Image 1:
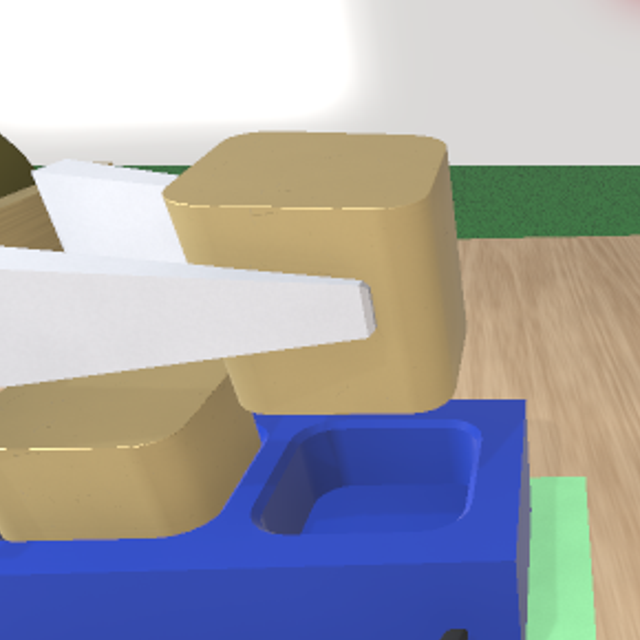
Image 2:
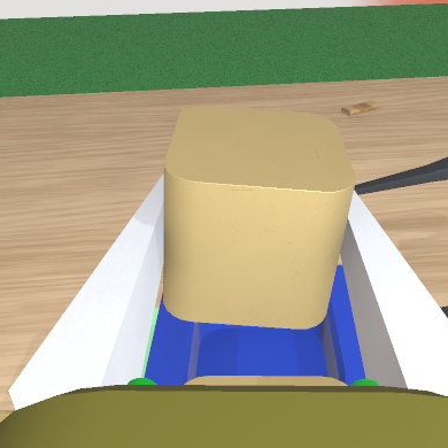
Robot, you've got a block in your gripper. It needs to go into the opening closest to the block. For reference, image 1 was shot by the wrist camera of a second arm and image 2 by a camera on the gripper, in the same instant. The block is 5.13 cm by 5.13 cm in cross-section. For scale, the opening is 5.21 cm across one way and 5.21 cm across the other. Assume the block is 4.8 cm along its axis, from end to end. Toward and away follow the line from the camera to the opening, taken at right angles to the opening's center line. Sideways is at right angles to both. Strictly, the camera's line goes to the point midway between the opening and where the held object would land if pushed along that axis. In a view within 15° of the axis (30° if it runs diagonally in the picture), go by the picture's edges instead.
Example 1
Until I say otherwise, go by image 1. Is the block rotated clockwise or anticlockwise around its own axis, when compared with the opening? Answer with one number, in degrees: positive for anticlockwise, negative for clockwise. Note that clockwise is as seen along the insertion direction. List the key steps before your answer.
Across its bottom, its midline runs from (260, 358) to (461, 358)
Matched to the opening, that would run from (260, 358) to (461, 358)
So it's rolled about 0°
Final answer: 0

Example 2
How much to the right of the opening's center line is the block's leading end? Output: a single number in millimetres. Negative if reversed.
+2.1

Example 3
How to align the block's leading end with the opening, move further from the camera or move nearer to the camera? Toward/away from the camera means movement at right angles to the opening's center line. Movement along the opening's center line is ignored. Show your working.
Image 1: bottom at (362, 358), opening at (376, 469)
Image 2: bottom at (245, 269), opening at (262, 336)
Let g be the gap along the axis, d the offset away from image 1's camera, and s the offset to the right in image 1
s ≈ 2.1 mm
In image 1 it looks 29.4 mm out along the axis: 0.84 g + 0.54 d = 29.4
In image 2 it looks -5.8 mm across the axis (right is positive): -0.95 d - 0.31 s = -5.8
Solving: g = 31.5 mm, d = 5.4 mm
Final answer: nearer

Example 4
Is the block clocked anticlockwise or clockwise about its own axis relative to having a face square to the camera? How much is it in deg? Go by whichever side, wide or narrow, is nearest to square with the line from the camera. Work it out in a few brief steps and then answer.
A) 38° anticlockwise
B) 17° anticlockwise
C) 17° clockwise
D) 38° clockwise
Across its bottom, its midline runs from (260, 358) to (461, 358)
Square to the camera, that would run from (255, 373) to (460, 343)
So it's rolled about 17° clockwise
Final answer: C

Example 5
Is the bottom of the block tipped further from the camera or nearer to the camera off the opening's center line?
further

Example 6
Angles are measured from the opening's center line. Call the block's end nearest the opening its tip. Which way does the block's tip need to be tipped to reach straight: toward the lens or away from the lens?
Toward the lens, by 5°.
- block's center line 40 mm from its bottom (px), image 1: (327, 203)
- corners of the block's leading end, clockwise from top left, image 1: (288, 311), (470, 312), (451, 413), (226, 415)
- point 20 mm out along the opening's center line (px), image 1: (363, 407)
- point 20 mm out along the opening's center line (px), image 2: (262, 295)
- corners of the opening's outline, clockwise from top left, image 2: (198, 287), (324, 287), (344, 398), (183, 397)
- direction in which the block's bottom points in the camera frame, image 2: [-0.08, 0.87, 0.49]
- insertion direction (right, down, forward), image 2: [0.01, 0.87, 0.49]
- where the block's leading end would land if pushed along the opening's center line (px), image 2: (246, 335)
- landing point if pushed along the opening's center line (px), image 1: (381, 458)
